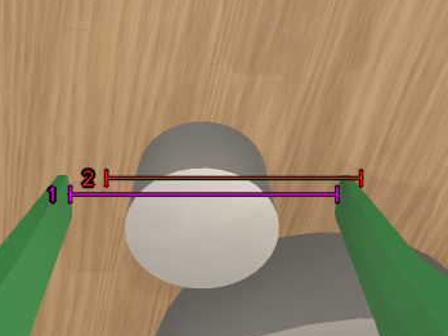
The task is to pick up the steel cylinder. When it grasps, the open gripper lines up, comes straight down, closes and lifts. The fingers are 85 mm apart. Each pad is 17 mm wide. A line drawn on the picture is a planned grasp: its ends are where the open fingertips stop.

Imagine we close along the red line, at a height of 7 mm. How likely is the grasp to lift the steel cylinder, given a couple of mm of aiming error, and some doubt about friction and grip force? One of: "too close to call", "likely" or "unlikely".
likely
